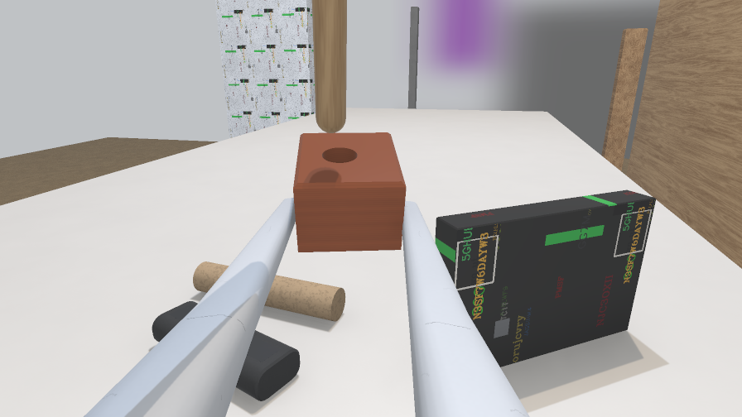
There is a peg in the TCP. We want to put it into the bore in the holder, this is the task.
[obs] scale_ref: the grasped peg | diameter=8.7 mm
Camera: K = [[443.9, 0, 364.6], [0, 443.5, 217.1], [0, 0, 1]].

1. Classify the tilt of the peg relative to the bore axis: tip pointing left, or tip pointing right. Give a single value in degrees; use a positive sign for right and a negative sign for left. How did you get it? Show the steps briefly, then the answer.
Tip at x=331, y=131
30 mm back along its center line: x=329, y=21
If it were straight, that would be at x=328, y=21
The difference has a component of 1.2 px right
At about 3.94 px/mm, that's 1.2 / 3.94 = 0.3 mm
Its rear end leans asin(0.3 / 30) = 1° that way, so its tip points left
Answer: -1
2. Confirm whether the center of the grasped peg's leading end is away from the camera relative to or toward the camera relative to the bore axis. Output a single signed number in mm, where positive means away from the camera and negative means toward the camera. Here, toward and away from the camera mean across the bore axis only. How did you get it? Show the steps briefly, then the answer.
Tip at x=331, y=131, bore at x=339, y=155
Gap along the axis ≈ 9.5 mm
Pushed straight in, it lands at x=331, y=160
Its miss has a component of 5.8 px toward the camera
Scale that way ≈ 1.43 px/mm
Offset = 5.8 / 1.43 = 4.1 mm
Answer: -4.1
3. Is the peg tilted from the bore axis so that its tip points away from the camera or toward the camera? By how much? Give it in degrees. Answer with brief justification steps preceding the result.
If it were straight, the peg would be seen about 67° from end-on
It's seen about 66° from end-on
Its rear end leans 67 - 66 = 1° toward the camera, so its tip points away from the camera
Answer: Away, 1 deg
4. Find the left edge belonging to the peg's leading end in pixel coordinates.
x=324, y=131
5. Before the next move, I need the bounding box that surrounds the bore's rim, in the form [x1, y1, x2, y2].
[322, 147, 357, 162]
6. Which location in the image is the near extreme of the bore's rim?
x=340, y=162
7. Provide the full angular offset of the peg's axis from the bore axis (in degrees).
1 deg
